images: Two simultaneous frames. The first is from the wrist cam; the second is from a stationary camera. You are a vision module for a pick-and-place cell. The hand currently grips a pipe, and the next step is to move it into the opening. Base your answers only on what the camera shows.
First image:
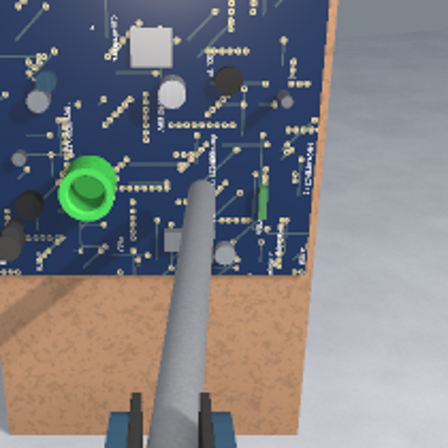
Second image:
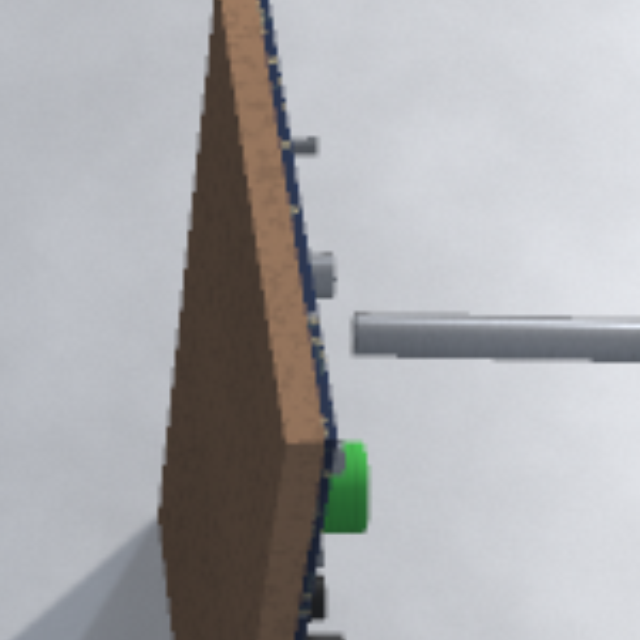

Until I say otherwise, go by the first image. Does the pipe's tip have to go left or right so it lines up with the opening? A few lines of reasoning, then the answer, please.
Tip at [202, 193], opening at [86, 195]
Gap along the axis ≈ 2.4 mm
Pushed straight in, it lands at [201, 190]
Its miss has a component of 114.7 px right
Scale that way ≈ 3.77 px/mm
Offset = 114.7 / 3.77 = 30.4 mm
Answer: Left

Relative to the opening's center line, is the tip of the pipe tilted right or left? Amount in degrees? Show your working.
Tip at [202, 193]
50 mm back along its center line: [192, 276]
If it were straight, that would be at [211, 276]
The difference has a component of 18.9 px left
At about 4.95 px/mm, that's 18.9 / 4.95 = 3.8 mm
Its back end leans asin(3.8 / 50) = 4° that way, so its tip points right
Answer: Right, 4°

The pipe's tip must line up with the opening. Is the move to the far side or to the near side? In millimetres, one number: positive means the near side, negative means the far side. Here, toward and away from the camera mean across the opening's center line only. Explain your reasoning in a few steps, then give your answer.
The first image: tip at [202, 193], opening at [86, 195]
The second image: tip at [354, 334], opening at [362, 486]
Let g be the gap along the axis, d the offset away from the first image's camera, and s the offset to the right in the first image
s ≈ 30.4 mm
In the first image it looks -9.7 mm out along the axis: 0.35 g + 0.91 d - 0.2 s = -9.7
In the second image it looks -0.5 mm out along the axis: 0.99 g - 0.11 d - 0.11 s = -0.5
Solving: g = 2.3 mm, d = -4.9 mm
Answer: -4.9
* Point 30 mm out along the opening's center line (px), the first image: [72, 239]
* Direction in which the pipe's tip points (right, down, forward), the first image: [0.08, -0.44, 0.90]
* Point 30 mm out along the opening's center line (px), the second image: [552, 480]
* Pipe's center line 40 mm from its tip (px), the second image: [603, 339]
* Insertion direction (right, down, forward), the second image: [-1.00, 0.03, 0.07]
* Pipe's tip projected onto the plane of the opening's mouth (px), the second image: [339, 334]

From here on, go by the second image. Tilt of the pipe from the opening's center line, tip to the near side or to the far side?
Far side

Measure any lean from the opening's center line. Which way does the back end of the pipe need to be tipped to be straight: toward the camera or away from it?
The back end needs to be tipped away from the camera.
